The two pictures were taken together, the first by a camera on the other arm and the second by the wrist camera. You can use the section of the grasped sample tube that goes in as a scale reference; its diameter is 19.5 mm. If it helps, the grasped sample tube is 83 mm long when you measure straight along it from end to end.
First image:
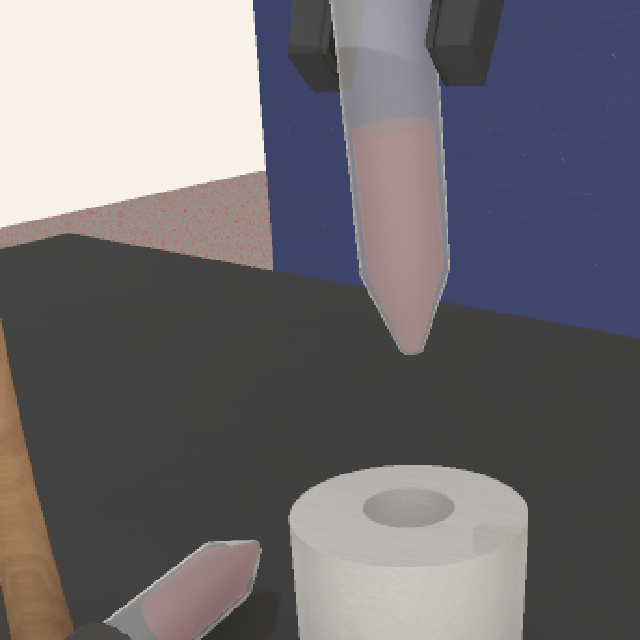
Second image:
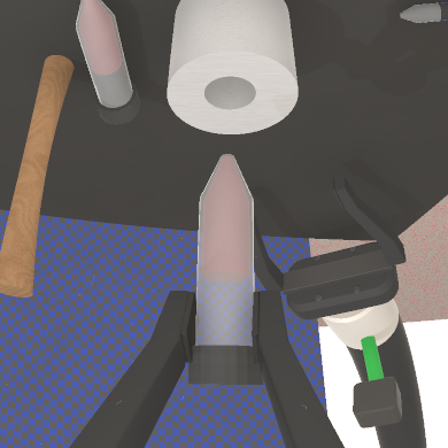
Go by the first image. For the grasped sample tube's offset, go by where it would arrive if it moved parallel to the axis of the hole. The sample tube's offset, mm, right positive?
1.3 mm

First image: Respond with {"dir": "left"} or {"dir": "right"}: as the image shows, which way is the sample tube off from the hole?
{"dir": "right"}

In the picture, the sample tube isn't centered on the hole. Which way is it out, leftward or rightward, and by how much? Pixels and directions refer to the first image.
Rightward, 1.3 mm

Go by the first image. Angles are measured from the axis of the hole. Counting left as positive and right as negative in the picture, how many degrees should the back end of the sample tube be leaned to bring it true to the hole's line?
-4°

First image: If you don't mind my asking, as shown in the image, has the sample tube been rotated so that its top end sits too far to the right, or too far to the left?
Its top end sits 4° too far to the left.

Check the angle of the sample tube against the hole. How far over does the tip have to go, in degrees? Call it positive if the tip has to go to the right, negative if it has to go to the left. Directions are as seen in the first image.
-4°

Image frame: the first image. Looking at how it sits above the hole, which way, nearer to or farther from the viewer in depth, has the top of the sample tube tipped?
Toward the viewer

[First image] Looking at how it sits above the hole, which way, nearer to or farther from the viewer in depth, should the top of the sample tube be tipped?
Away from the viewer

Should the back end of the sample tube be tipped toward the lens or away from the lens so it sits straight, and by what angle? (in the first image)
Away from the lens, 4°

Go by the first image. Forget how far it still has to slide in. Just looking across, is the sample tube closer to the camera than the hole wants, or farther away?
farther away
